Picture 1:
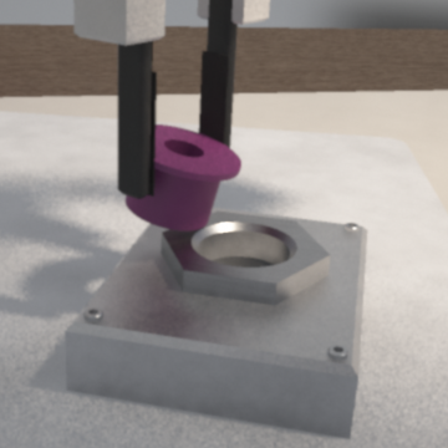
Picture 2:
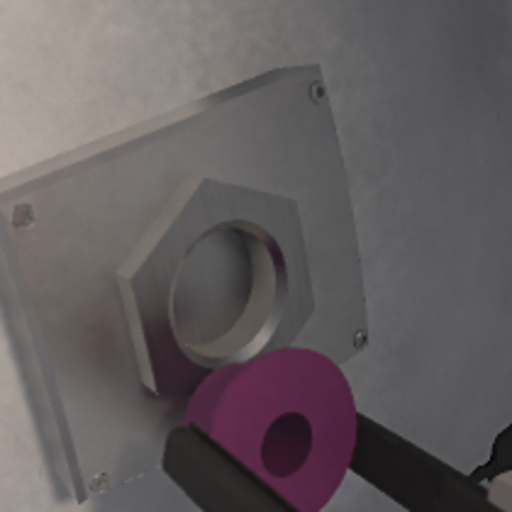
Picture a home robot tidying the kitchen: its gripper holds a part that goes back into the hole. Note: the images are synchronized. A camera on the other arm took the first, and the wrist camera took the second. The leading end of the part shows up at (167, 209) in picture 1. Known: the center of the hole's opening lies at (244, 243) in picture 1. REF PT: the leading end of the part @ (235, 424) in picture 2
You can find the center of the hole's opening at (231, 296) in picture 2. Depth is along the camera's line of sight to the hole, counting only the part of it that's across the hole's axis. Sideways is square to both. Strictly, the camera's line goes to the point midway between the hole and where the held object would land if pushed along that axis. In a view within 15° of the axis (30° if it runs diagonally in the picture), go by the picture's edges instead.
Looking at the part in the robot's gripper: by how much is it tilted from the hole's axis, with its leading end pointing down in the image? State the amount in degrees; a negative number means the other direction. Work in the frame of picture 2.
+8
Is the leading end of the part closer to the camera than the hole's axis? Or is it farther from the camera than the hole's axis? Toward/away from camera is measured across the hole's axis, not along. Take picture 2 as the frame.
farther
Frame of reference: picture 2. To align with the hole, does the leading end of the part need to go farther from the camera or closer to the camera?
closer
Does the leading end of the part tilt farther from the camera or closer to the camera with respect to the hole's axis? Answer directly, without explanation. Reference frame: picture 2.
farther
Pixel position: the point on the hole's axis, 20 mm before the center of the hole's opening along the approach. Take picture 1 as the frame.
(248, 181)
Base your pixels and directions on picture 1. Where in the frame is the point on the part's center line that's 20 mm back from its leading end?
(183, 151)
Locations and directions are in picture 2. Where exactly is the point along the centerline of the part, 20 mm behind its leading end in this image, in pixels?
(284, 443)
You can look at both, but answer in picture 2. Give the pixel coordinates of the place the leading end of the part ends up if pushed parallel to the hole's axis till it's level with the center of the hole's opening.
(224, 415)
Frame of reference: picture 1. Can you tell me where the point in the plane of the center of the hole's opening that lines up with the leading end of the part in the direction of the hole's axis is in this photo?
(166, 223)
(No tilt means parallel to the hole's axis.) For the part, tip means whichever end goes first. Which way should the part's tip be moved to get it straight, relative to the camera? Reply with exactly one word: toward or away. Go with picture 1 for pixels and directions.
toward
